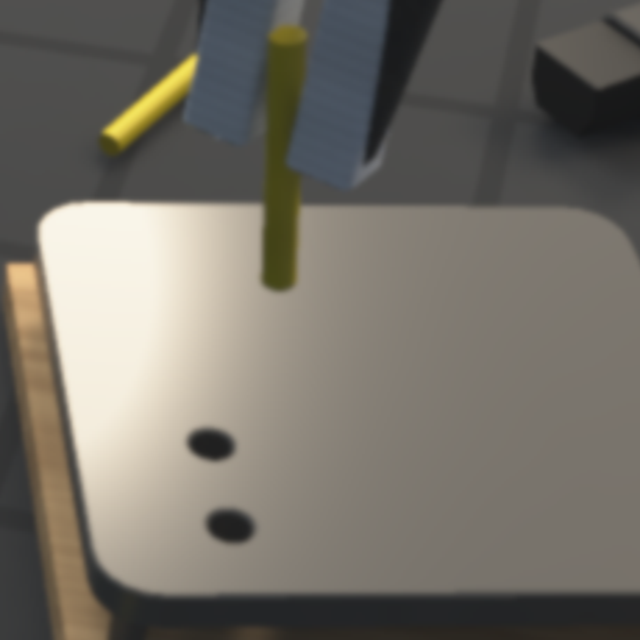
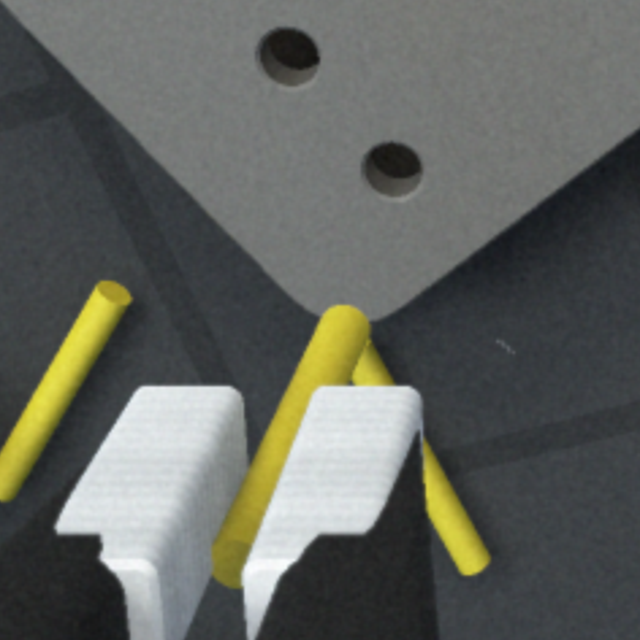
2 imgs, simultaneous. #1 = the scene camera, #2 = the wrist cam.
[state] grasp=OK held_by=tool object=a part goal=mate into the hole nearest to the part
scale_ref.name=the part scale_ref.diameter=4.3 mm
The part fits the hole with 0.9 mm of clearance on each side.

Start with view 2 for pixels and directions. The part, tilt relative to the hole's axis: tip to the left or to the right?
Right
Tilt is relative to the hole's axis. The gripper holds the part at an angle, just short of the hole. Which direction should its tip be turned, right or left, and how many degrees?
Left, 4.7 degrees
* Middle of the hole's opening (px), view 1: (230, 525)
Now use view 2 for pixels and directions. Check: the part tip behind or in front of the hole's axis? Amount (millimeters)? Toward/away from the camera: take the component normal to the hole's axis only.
1.2 mm in front
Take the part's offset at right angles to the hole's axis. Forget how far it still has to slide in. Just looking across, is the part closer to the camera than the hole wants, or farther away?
closer
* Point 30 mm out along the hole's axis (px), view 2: (359, 294)
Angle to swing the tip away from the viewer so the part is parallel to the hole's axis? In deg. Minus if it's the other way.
4.7
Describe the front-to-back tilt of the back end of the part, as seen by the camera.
Leaning away from the camera
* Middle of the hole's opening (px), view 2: (393, 172)
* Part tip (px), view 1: (278, 280)
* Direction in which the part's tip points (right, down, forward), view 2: [0.10, -0.51, 0.85]
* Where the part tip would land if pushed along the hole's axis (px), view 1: (235, 520)
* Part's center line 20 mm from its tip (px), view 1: (283, 141)
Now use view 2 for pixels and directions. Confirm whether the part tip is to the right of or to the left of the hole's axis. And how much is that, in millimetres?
0.4 mm left
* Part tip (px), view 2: (345, 327)
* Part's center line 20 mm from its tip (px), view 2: (287, 453)
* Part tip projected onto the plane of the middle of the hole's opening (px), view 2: (392, 161)
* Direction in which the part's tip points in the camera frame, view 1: [0.05, 0.80, 0.59]
